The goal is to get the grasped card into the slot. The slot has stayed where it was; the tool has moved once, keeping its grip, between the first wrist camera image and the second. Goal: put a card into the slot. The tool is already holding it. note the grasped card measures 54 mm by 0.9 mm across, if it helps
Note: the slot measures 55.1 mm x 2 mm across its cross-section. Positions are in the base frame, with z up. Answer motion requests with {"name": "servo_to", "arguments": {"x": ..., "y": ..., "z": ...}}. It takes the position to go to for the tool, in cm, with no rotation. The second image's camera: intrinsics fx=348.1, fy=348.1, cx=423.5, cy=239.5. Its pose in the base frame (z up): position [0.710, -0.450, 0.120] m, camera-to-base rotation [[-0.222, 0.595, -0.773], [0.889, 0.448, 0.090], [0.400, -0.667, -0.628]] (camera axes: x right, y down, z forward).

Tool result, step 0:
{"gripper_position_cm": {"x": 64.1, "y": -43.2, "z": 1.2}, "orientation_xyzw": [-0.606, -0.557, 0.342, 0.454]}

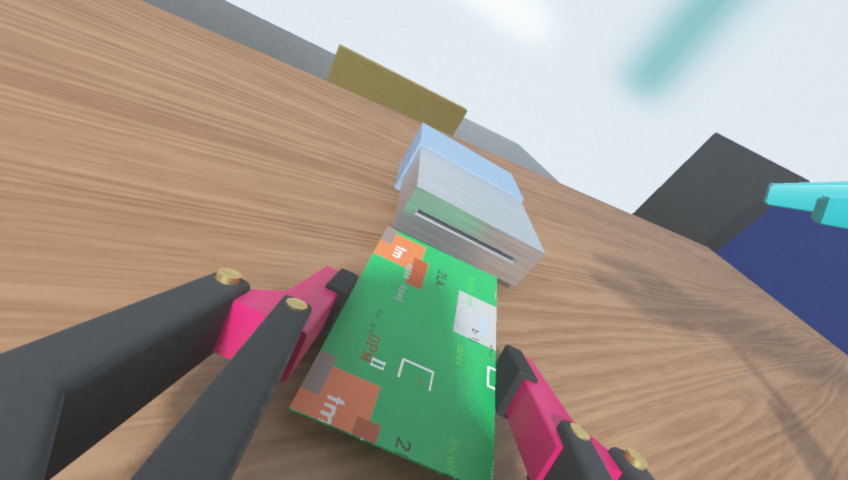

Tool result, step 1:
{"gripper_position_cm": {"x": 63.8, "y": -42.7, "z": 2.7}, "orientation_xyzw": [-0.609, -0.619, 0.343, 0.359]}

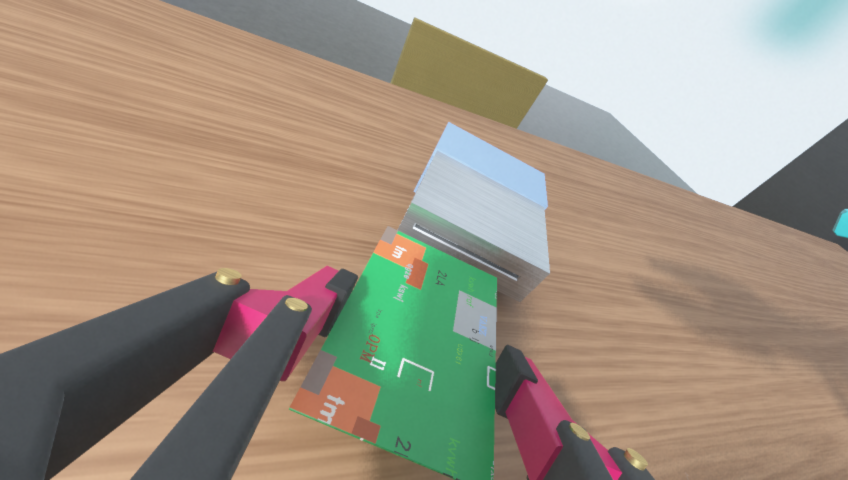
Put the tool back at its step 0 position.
{"name": "servo_to", "arguments": {"x": 64.1, "y": -43.2, "z": 1.2}}

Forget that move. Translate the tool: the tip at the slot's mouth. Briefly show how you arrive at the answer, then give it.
Now at {"x": 63.8, "y": -42.7, "z": 2.7}
Move by {"x": -0.9, "y": 1.2, "z": -0.1}
x: 63.8 - 0.9 = 62.9
y: -42.7 + 1.2 = -41.5
z: 2.7 - 0.1 = 2.6
Final answer: {"name": "servo_to", "arguments": {"x": 62.9, "y": -41.5, "z": 2.6}}
